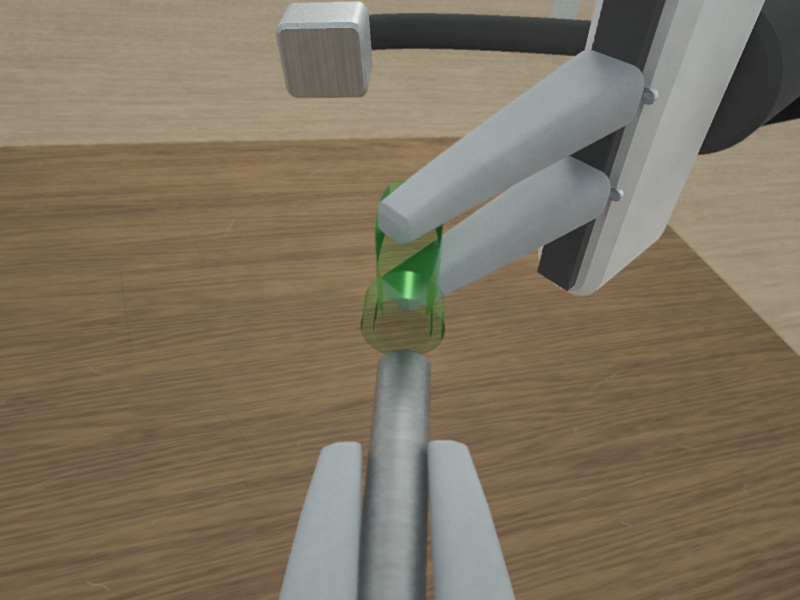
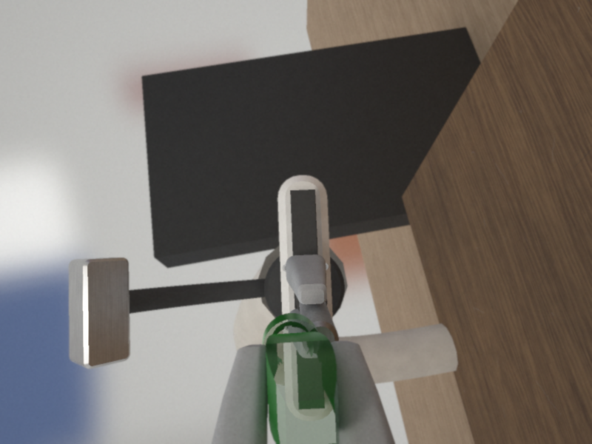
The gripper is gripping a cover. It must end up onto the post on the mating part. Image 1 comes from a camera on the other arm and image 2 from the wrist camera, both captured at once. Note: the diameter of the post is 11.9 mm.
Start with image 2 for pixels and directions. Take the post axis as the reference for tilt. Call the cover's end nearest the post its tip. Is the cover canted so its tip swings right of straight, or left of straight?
Left
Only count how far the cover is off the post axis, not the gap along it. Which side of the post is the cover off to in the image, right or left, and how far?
Left, 9.3 mm
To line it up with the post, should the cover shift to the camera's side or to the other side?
the other side
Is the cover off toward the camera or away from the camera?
toward the camera
